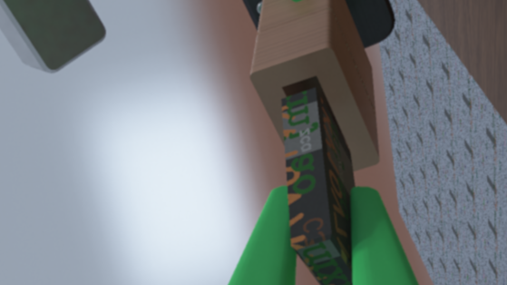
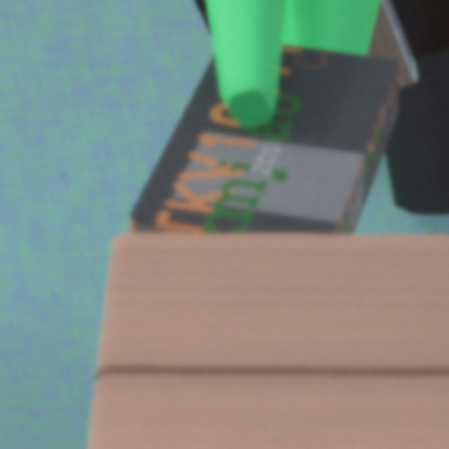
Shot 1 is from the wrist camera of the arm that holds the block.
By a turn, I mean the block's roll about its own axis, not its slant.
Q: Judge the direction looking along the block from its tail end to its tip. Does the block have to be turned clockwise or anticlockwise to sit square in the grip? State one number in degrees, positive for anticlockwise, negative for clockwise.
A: -21
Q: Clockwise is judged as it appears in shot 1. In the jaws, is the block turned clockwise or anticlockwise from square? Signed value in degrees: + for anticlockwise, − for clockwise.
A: +21
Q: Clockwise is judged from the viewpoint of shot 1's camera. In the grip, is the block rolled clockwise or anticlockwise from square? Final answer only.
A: Anticlockwise
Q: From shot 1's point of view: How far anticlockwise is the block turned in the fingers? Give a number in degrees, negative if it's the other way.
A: +21
